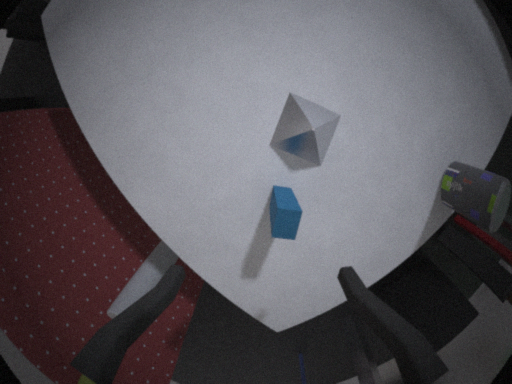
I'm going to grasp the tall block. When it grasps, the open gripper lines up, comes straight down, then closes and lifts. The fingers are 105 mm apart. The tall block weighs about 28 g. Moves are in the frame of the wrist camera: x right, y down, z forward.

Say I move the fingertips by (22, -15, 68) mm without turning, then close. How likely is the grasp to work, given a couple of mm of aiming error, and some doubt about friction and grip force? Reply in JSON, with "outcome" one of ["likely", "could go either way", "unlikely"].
{"outcome": "unlikely"}

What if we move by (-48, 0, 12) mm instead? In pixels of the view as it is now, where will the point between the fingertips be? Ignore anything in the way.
(194, 267)

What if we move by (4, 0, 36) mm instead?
(264, 258)

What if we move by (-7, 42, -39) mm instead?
(250, 364)

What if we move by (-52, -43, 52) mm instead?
(202, 205)
